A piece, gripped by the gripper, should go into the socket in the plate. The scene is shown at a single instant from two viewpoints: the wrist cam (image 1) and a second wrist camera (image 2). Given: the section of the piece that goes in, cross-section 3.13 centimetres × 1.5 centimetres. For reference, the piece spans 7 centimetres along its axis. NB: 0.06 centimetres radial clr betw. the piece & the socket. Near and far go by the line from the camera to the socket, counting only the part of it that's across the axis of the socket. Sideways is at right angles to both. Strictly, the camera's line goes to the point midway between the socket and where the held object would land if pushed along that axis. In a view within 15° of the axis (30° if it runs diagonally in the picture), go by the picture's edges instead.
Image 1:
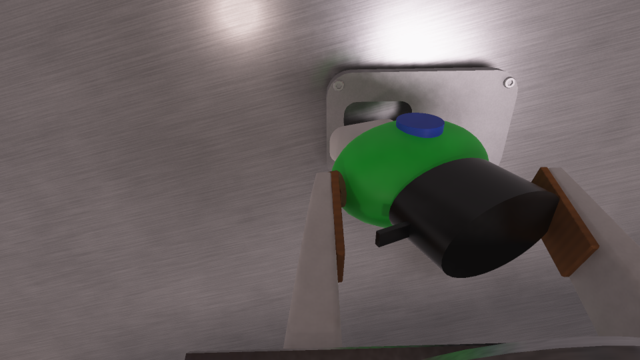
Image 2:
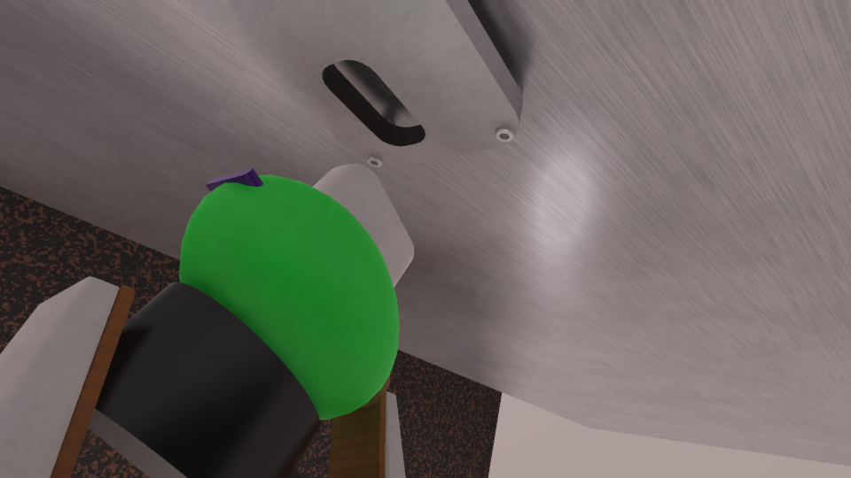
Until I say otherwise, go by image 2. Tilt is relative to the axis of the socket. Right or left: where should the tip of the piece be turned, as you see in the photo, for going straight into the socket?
left
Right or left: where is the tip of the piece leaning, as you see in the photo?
right
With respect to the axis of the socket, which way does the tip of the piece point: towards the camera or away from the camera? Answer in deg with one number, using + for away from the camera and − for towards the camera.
17.8
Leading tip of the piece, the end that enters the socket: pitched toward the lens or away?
Away
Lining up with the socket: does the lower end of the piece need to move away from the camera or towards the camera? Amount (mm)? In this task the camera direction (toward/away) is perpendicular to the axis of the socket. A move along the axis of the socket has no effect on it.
towards, 7 mm
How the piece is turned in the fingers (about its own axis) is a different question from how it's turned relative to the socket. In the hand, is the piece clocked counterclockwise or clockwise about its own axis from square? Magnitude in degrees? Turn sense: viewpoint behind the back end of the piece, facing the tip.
clockwise, 0.4°
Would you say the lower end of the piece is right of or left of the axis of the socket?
right
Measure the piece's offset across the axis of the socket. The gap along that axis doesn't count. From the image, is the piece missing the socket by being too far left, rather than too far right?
No
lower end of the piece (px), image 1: [361, 139]
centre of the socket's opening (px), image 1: [377, 118]
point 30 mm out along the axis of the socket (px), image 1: [390, 141]
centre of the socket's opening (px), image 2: [376, 107]
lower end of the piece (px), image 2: [374, 214]
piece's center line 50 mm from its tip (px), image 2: [244, 370]
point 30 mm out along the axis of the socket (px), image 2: [341, 205]
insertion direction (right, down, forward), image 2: [0.23, -0.89, 0.40]
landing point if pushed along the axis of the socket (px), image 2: [400, 133]
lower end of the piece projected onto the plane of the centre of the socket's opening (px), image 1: [355, 118]
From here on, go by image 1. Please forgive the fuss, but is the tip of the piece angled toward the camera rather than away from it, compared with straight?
Yes
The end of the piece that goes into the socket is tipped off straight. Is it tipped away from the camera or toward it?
toward
